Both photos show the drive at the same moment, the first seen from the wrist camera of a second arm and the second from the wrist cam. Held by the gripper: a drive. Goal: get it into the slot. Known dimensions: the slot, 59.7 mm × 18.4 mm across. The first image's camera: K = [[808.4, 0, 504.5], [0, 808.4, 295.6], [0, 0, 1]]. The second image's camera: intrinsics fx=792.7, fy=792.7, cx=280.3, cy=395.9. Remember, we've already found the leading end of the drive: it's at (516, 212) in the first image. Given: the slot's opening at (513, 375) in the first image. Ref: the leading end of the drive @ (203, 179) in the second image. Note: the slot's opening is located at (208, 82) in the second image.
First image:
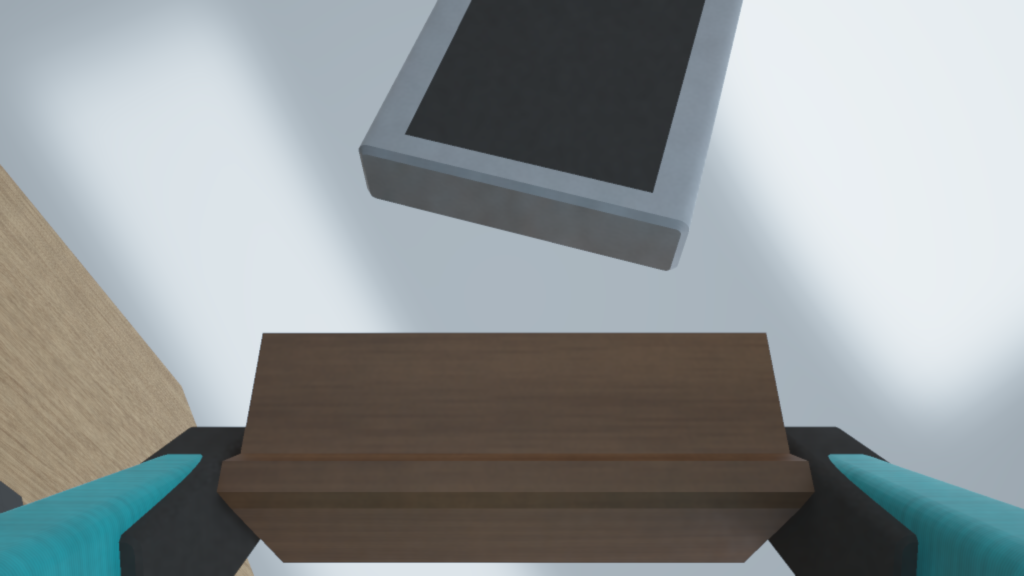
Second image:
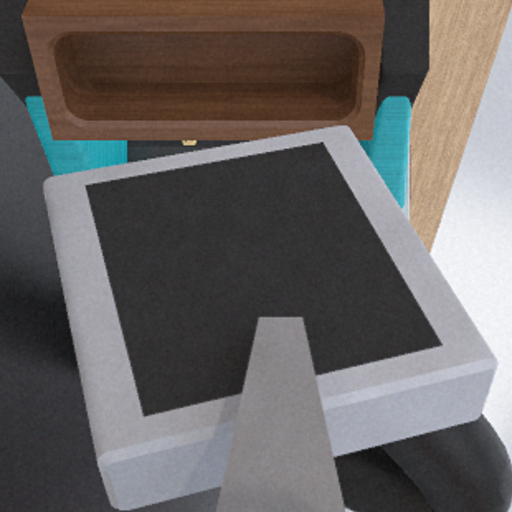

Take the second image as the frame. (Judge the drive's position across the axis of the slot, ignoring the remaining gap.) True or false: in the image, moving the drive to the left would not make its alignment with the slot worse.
True
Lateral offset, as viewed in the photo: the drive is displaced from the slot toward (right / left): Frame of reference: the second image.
Right
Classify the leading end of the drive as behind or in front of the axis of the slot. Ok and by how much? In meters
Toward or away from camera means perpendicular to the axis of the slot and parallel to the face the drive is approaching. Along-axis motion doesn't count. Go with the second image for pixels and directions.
Behind, 0.003 m
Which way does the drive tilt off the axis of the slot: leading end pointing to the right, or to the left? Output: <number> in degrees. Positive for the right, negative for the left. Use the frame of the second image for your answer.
-17
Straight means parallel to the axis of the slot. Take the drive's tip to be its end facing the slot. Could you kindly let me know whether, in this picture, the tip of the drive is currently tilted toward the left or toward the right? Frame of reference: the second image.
The tip is tilted toward the left.
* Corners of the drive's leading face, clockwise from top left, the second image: (47, 179), (343, 126), (340, 179), (62, 233)
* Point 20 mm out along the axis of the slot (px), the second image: (202, 140)
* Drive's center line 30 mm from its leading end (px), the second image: (248, 291)
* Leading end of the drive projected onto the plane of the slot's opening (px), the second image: (212, 94)
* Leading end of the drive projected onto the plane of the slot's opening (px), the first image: (517, 367)
